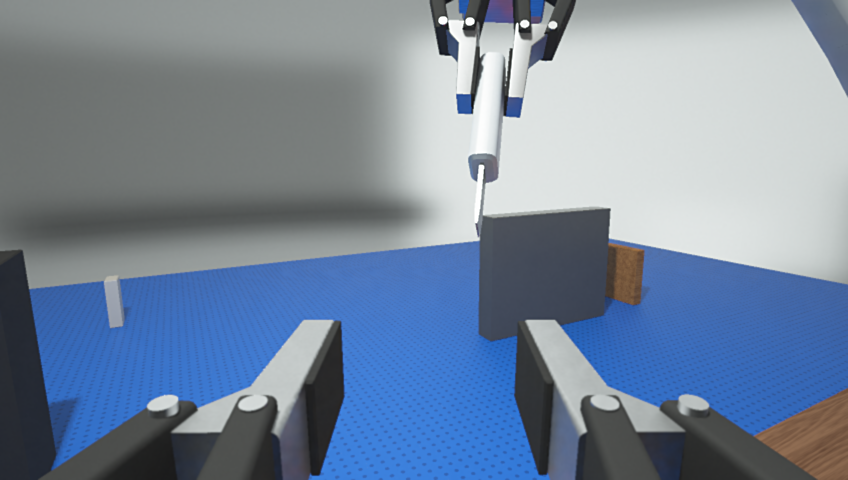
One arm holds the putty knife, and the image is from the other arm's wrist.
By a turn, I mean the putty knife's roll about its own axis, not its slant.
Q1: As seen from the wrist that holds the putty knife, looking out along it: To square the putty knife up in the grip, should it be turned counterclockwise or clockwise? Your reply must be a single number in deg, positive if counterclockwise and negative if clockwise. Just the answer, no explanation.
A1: 7

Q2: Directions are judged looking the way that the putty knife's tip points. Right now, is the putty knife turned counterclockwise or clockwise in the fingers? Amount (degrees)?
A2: clockwise, 7°

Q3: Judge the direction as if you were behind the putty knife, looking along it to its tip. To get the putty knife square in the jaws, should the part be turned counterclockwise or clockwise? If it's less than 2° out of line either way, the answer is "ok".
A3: counterclockwise
